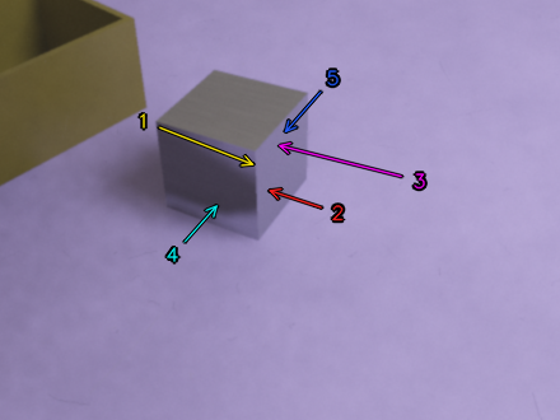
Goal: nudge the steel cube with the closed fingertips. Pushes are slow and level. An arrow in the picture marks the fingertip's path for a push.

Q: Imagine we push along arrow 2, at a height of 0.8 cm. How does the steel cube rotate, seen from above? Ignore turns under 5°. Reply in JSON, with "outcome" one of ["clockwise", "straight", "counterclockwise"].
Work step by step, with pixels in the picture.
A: The push goes from (321, 207) to (270, 190).
In the picture, it goes mostly left.
The center of mass is at (235, 151). Projected to the push's height, it's at (237, 178).
The push's line passes through the center of mass.
Pushing left, through the center of mass, slides it with almost no turn.
Answer: {"outcome": "straight"}
